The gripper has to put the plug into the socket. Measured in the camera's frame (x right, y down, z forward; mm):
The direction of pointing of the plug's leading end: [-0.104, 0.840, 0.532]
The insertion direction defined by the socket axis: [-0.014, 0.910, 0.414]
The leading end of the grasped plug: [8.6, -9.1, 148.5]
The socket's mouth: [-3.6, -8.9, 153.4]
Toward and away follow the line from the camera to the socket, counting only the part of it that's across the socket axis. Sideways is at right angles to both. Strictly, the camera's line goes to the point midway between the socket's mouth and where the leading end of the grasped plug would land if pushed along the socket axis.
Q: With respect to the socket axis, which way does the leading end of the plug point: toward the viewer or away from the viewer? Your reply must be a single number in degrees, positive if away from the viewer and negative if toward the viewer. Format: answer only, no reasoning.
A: 8
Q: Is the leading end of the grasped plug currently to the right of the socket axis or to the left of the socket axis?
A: right
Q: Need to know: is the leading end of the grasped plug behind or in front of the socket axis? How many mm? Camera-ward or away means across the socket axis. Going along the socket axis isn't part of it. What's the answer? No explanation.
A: in front, 4.1 mm
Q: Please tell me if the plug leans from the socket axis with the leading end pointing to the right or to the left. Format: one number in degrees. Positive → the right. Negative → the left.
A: -5
